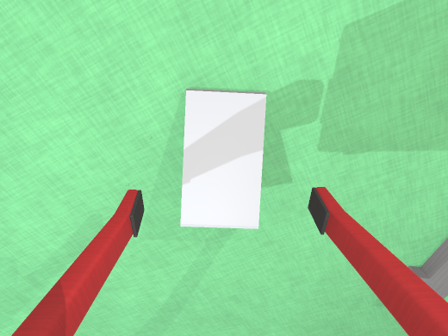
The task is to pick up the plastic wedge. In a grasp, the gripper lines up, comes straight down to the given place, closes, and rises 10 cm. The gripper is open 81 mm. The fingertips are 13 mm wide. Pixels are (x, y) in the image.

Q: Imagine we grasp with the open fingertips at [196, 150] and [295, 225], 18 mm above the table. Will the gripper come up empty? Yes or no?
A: Yes
